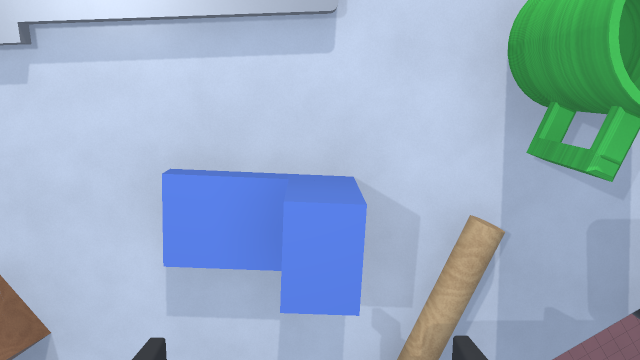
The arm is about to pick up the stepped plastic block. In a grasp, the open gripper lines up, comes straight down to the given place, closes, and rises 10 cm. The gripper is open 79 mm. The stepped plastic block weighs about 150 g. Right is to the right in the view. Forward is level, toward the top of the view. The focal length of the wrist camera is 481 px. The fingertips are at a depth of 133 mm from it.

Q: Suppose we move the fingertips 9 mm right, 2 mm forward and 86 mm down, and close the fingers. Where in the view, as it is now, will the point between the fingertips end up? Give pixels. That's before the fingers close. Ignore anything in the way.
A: (330, 245)

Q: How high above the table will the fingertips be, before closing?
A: 58 mm

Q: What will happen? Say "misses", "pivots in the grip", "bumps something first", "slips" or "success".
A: success
